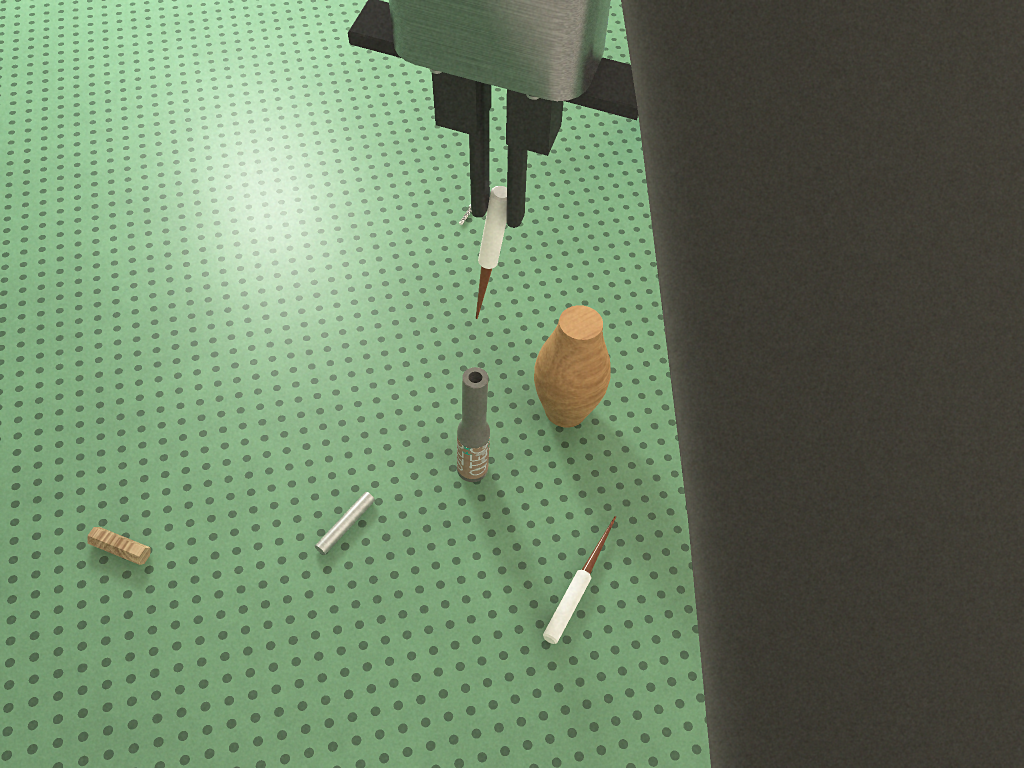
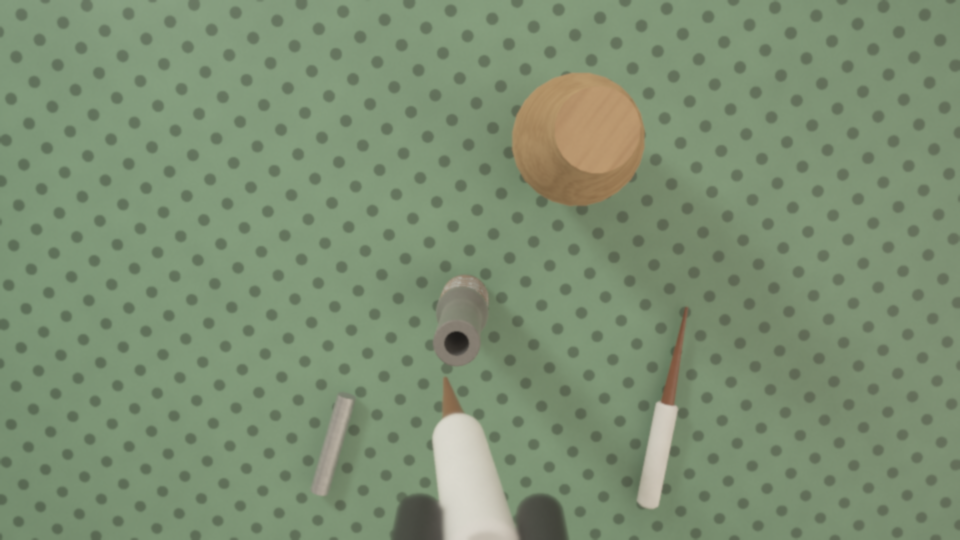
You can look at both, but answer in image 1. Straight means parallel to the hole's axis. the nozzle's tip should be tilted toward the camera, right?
yes
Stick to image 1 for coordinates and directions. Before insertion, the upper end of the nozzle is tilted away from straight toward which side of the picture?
Right
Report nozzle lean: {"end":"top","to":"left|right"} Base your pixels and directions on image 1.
{"end":"top","to":"right"}
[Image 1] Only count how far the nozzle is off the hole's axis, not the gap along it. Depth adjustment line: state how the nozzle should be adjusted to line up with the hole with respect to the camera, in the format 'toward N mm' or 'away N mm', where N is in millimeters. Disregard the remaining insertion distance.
toward 1.6 mm
